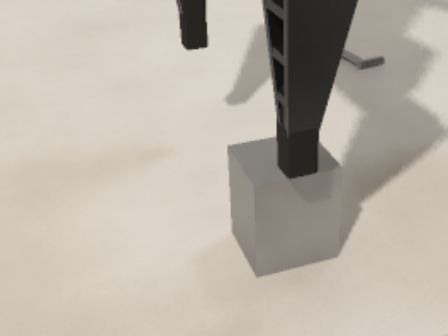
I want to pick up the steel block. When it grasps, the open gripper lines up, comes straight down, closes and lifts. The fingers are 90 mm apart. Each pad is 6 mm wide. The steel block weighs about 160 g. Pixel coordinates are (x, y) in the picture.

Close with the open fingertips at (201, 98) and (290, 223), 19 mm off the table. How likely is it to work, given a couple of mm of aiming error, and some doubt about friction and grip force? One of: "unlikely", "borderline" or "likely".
borderline
